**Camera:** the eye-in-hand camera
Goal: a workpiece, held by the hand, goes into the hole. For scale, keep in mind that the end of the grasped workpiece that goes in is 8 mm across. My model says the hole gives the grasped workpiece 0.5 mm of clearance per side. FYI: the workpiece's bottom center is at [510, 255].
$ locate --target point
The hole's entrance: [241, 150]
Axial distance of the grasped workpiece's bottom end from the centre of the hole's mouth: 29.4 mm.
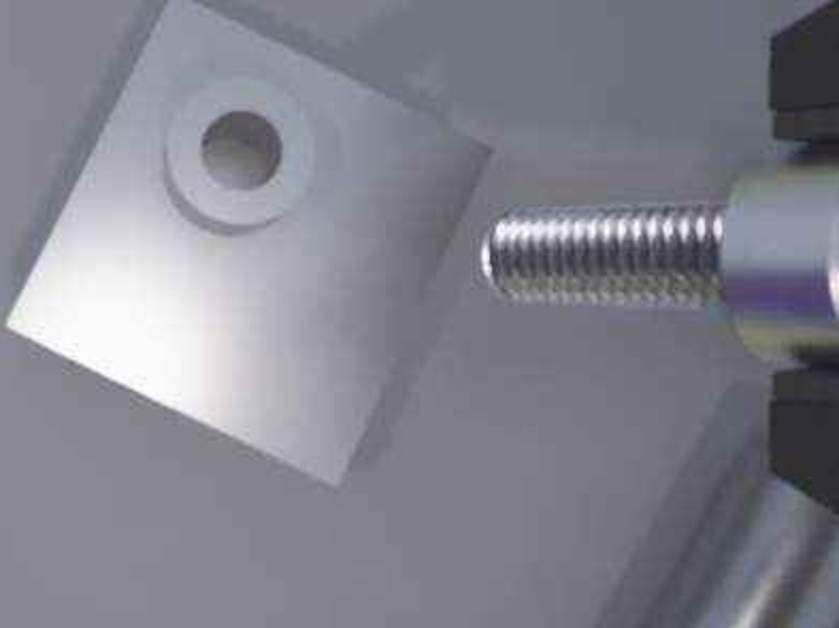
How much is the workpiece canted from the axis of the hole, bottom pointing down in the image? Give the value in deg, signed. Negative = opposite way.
-4

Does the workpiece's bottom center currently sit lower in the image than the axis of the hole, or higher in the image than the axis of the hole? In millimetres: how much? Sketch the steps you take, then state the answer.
Bottom at [510, 255], hole at [241, 150]
Gap along the axis ≈ 29.4 mm
Pushed straight in, it lands at [419, 280]
Its miss has a component of 129.0 px down in the image
Scale that way ≈ 8.99 px/mm
Offset = 129.0 / 8.99 = 14.3 mm
Final answer: Lower, 14.3 mm

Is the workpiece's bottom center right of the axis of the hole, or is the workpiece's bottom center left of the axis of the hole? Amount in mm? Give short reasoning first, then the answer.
Bottom at [510, 255], hole at [241, 150]
Gap along the axis ≈ 29.4 mm
Pushed straight in, it lands at [419, 280]
Its miss has a component of 176.4 px right
Scale that way ≈ 8.99 px/mm
Offset = 176.4 / 8.99 = 19.6 mm
Final answer: Right, 19.6 mm

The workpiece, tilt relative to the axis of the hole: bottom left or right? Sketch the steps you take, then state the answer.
Bottom at [510, 255]
20 mm back along its center line: [733, 255]
If it were straight, that would be at [608, 227]
The difference has a component of 144.5 px right
At about 13.94 px/mm, that's 144.5 / 13.94 = 10.4 mm
Its rear end leans asin(10.4 / 20) = 31° that way, so its bottom points left
Final answer: Left
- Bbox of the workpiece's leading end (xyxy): [479, 210, 539, 300]
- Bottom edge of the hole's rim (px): [241, 191]
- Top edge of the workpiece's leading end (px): [511, 210]
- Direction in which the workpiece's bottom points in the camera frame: [-0.56, 0.00, 0.83]
